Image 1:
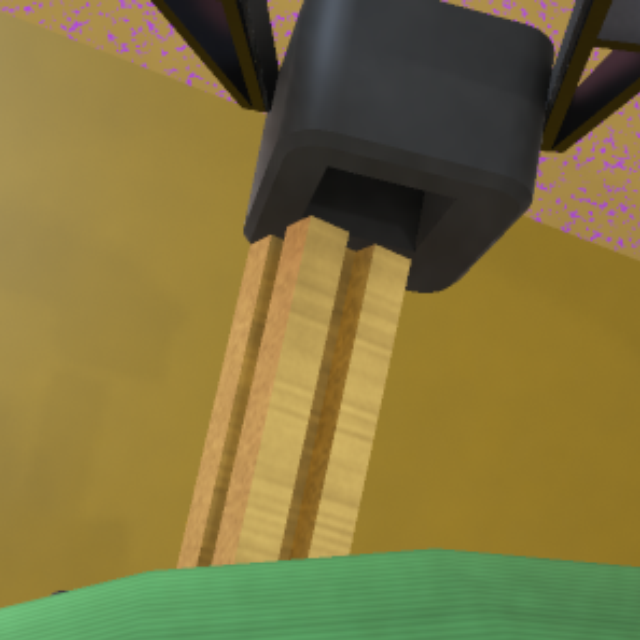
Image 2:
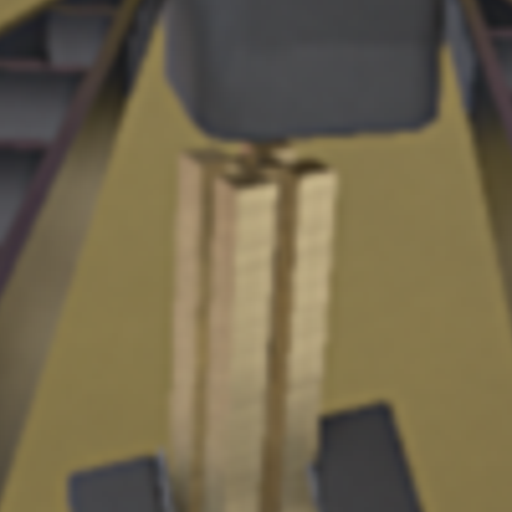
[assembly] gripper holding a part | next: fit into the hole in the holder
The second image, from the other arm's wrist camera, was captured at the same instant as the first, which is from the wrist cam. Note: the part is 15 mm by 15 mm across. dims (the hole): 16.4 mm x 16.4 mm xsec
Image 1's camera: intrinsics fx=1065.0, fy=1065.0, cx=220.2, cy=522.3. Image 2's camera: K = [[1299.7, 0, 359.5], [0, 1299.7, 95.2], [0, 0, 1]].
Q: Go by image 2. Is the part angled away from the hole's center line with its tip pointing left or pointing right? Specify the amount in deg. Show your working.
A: Tip at (257, 161)
50 mm back along its center line: (241, 480)
If it were straight, that would be at (253, 492)
The difference has a component of 13.0 px left
At about 6.96 px/mm, that's 13.0 / 6.96 = 1.9 mm
Its tail end leans asin(1.9 / 50) = 2° that way, so its tip points right
=> right, 2 degrees
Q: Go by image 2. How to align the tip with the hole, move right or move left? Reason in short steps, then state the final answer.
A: Tip at (257, 161), hole at (293, 111)
Gap along the axis ≈ 6.8 mm
Pushed straight in, it lands at (257, 112)
Its miss has a component of 35.7 px left
Scale that way ≈ 7.59 px/mm
Offset = 35.7 / 7.59 = 4.7 mm
=> right
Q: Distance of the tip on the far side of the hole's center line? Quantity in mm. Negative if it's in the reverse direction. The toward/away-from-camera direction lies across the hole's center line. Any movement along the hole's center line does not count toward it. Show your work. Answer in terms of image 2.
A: Image 2: tip at (257, 161), hole at (293, 111)
Image 1: tip at (328, 252), hole at (373, 211)
Let g be the gap along the axis, d the offset away from image 2's camera, and s the offset to the right in image 2
s ≈ -4.7 mm
In image 2 it looks 6.8 mm out along the axis: 0.96 g - 0.28 d = 6.8
In image 1 it looks 5.7 mm out along the axis: 0.89 g + 0.45 d - 0.02 s = 5.7
Solving: g = 6.8 mm, d = -1.0 mm
=> -1.0
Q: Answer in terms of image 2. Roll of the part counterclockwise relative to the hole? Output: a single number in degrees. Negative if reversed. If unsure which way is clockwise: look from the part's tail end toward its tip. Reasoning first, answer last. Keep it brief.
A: Across its tip, its midline runs from (208, 171) to (303, 152)
Matched to the hole, that would run from (201, 163) to (311, 159)
So it's rolled about 20° clockwise
=> -20
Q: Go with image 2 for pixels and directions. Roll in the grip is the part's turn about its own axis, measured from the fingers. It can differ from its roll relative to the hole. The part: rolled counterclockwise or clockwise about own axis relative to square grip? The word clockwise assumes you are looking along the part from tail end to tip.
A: clockwise
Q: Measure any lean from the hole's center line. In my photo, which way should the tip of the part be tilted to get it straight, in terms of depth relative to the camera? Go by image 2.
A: Away from the camera
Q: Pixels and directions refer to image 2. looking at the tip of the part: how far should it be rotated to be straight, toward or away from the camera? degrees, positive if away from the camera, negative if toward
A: +3°
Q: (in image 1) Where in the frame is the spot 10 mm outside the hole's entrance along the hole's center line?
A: (361, 284)
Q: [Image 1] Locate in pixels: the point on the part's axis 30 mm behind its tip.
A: (278, 479)
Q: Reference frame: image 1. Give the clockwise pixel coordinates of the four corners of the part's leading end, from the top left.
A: (250, 244), (311, 215), (411, 260), (343, 283)
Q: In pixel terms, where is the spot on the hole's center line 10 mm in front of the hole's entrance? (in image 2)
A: (292, 182)
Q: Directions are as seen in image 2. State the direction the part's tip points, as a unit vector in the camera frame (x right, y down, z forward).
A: [0.07, -0.94, -0.32]
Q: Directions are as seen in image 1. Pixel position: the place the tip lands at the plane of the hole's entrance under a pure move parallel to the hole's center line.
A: (337, 203)
